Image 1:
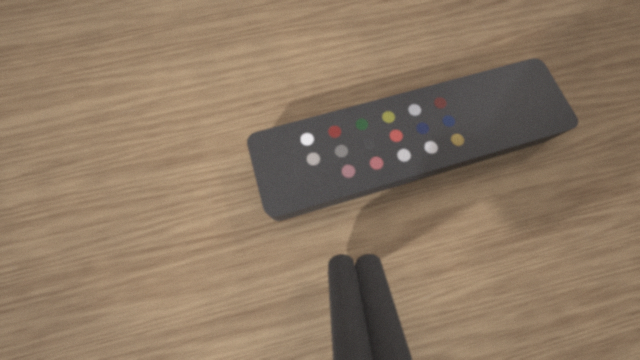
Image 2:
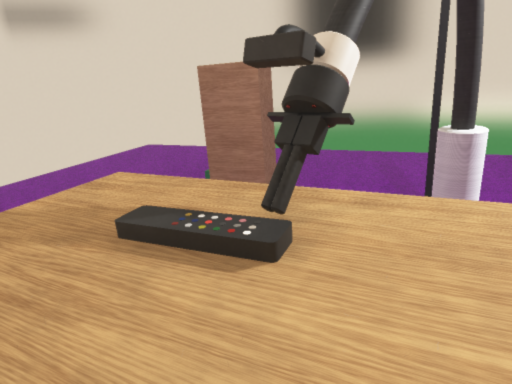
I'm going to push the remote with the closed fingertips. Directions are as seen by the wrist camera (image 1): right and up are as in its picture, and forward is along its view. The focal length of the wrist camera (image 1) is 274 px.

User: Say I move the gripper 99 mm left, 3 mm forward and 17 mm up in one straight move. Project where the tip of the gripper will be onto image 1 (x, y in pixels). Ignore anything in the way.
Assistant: (164, 231)

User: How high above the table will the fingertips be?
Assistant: 13 mm

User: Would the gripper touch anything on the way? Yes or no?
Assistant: No

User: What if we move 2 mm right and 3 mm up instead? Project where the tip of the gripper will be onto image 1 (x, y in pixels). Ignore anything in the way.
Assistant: (358, 260)

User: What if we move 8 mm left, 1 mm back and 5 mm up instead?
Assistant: (338, 256)

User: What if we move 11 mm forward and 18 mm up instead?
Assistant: (351, 227)

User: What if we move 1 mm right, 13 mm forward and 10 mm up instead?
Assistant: (351, 240)

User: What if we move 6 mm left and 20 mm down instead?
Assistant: (342, 305)

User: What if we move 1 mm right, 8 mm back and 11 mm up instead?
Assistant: (357, 248)
